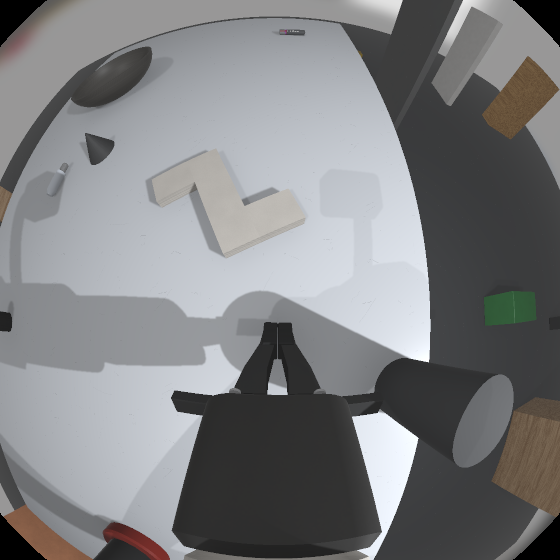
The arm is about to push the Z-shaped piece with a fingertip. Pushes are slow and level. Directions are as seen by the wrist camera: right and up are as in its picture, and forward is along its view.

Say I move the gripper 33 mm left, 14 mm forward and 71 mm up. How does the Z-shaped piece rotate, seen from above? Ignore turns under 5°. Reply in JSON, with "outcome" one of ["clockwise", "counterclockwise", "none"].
{"outcome": "none"}
